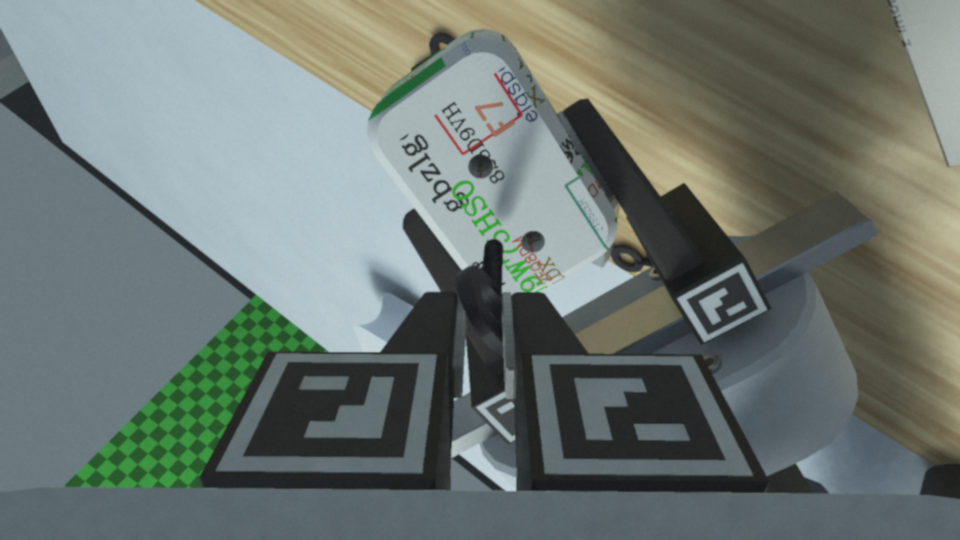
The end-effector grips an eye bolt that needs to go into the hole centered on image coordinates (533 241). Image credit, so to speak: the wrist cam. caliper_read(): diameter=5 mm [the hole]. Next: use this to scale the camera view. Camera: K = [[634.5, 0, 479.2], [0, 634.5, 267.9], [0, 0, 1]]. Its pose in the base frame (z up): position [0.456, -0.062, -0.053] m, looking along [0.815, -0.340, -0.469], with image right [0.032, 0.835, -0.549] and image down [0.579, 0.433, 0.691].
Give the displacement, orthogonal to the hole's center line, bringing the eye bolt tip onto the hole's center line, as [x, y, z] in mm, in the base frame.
[0.6, 7.0, -4.2]
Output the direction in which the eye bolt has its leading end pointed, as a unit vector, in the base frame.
[0.48, -0.45, -0.75]
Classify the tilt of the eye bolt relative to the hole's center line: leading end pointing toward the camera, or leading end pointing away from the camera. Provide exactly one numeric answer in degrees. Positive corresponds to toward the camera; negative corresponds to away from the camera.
0
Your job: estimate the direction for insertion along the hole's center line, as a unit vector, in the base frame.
[0.48, -0.49, -0.73]
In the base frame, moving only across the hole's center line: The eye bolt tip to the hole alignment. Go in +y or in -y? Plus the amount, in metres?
+y, 0.0070 m
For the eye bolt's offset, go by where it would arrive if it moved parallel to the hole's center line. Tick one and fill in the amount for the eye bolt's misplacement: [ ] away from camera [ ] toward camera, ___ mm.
Toward camera, 1.4 mm
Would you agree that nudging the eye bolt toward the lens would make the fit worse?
Yes
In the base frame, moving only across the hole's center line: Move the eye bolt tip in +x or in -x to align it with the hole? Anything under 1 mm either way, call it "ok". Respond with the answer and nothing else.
ok
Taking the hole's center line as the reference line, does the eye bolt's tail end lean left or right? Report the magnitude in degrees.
Left, 2 deg
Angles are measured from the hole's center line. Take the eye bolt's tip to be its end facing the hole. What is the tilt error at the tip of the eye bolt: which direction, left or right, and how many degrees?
Right, 2°
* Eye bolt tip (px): (493, 247)
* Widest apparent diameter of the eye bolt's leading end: 20 px
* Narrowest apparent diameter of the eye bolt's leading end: 18 px
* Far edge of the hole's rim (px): (534, 252)
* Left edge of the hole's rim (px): (521, 243)
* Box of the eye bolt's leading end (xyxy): [484, 238, 503, 256]
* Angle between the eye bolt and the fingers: 2 deg
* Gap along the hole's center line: 0.0040 m
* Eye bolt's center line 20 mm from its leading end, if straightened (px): (495, 294)
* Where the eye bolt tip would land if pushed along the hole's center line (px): (493, 239)
